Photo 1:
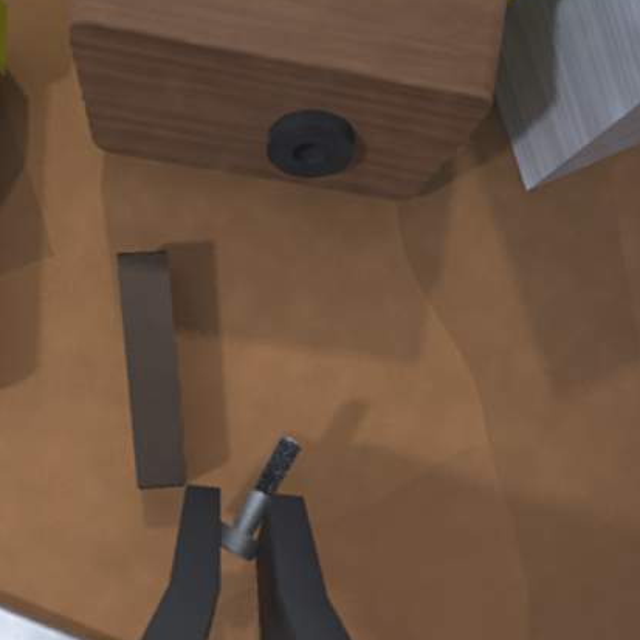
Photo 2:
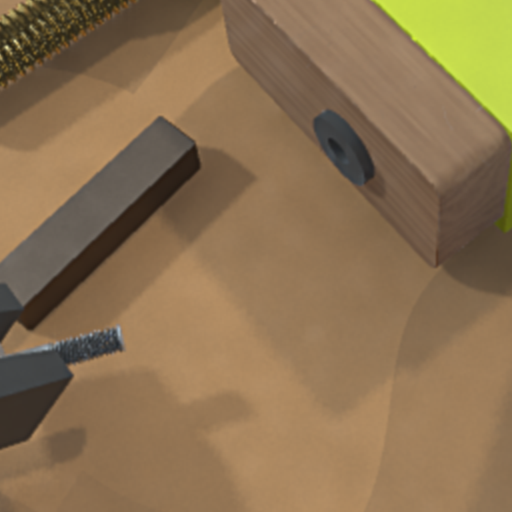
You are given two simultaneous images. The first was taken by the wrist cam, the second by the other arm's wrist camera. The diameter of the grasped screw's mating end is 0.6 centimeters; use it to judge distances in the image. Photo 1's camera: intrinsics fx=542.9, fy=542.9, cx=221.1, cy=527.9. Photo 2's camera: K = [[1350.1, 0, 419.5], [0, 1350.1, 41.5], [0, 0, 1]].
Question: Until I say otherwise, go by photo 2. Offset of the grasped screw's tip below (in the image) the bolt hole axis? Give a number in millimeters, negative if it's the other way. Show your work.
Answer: Tip at x=122, y=337, bolt hole at x=338, y=151
Gap along the axis ≈ 61.1 mm
Pushed straight in, it lands at x=350, y=171
Its miss has a component of 23.4 px toward the bottom of the picture
Scale that way ≈ 4.45 px/mm
Offset = 23.4 / 4.45 = 5.3 mm
Answer: 5.3
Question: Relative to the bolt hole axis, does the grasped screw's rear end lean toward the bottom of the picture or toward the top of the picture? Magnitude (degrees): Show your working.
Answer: Tip at x=122, y=337
10 mm back along its center line: x=74, y=351
If it were straight, that would be at x=81, y=367
The difference has a component of 17.5 px toward the top of the picture
At about 4.86 px/mm, that's 17.5 / 4.86 = 3.6 mm
Its rear end leans asin(3.6 / 10) = 21° that way, so its tip points toward the bottom of the picture
Answer: up, 21 degrees
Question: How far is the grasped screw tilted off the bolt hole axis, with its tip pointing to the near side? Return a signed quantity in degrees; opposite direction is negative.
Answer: 10
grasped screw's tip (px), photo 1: x=292, y=441
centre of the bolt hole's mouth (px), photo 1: x=309, y=153
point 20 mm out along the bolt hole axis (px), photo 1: x=298, y=250
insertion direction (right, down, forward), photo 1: [0.11, -0.99, -0.09]
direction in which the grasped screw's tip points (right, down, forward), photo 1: [0.49, -0.87, -0.04]
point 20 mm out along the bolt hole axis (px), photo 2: x=267, y=202
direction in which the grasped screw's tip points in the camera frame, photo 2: [0.95, -0.24, 0.19]
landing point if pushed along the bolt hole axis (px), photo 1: x=324, y=165
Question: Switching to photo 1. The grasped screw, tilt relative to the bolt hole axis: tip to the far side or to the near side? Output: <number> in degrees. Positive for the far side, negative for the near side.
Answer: 5
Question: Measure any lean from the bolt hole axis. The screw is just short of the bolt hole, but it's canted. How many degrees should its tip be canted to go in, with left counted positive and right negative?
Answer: +23°
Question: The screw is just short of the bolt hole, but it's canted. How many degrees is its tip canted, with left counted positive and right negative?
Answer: -23°
